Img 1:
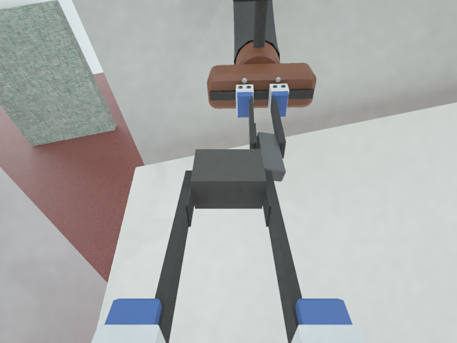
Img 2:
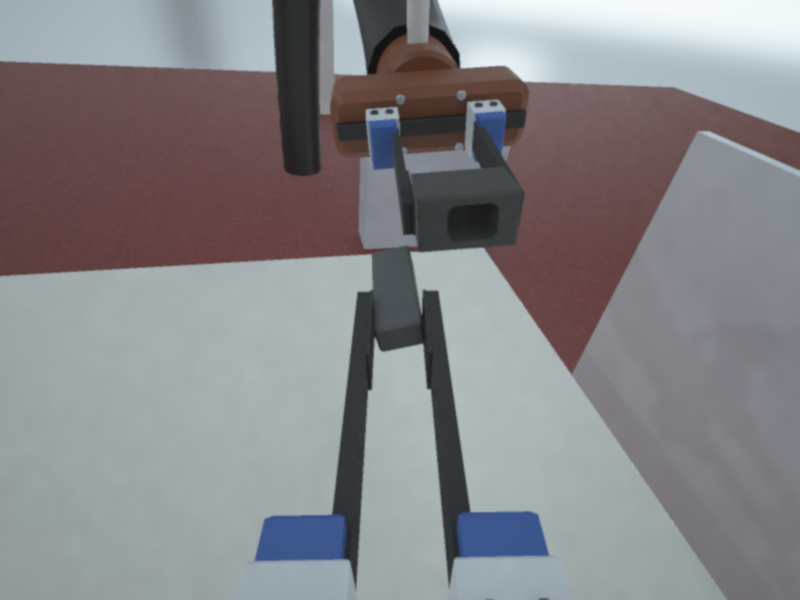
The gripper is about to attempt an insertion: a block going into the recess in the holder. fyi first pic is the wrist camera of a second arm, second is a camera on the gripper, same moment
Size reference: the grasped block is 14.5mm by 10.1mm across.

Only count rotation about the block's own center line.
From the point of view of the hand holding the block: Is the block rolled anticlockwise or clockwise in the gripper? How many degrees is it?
Anticlockwise, 12°
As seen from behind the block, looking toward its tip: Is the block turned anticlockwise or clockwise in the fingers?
Anticlockwise
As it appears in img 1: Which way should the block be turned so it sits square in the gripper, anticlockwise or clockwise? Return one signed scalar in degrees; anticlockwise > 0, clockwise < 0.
+12
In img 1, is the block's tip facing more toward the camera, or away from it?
Toward
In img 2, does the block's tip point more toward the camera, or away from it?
Away
